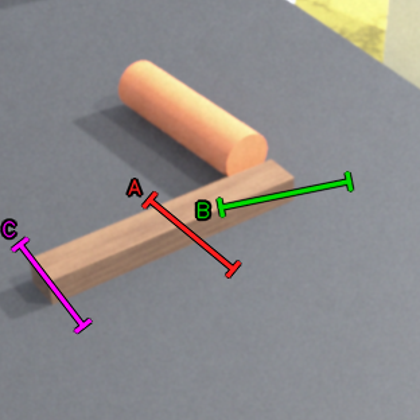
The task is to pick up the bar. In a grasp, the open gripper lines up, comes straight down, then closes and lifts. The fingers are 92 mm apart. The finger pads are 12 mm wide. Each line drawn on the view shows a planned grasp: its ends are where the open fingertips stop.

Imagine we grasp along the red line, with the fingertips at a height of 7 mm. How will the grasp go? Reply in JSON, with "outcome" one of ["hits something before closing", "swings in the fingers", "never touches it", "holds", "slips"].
{"outcome": "holds"}
